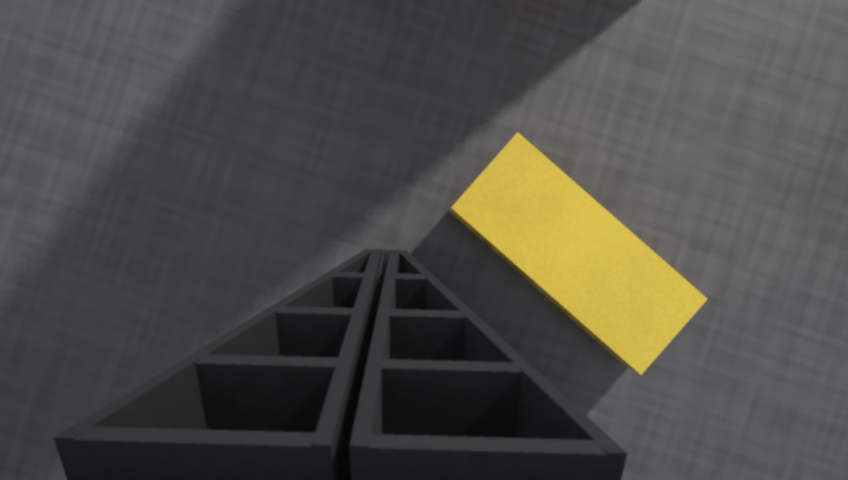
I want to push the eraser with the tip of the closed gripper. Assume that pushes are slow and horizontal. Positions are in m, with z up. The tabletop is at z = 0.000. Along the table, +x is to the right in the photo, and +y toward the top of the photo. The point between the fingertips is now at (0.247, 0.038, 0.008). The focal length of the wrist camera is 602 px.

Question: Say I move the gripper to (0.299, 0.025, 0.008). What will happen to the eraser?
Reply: It slides, and turns counterclockwise by about 15° (seen from above).

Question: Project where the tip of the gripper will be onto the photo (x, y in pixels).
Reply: (626, 345)

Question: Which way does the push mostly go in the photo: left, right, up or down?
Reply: right

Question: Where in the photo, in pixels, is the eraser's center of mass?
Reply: (572, 252)

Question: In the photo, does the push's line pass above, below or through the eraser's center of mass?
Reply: Below it
